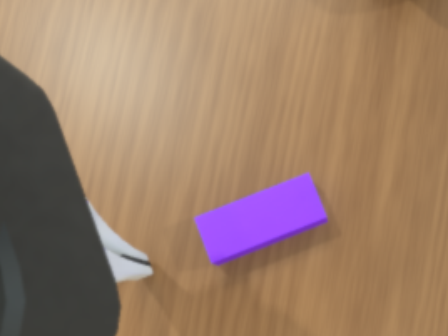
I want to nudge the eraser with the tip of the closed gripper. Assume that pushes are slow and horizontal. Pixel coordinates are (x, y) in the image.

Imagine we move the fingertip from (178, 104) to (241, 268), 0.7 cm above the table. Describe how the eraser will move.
It slides, and turns counterclockwise by about 50° (seen from above).
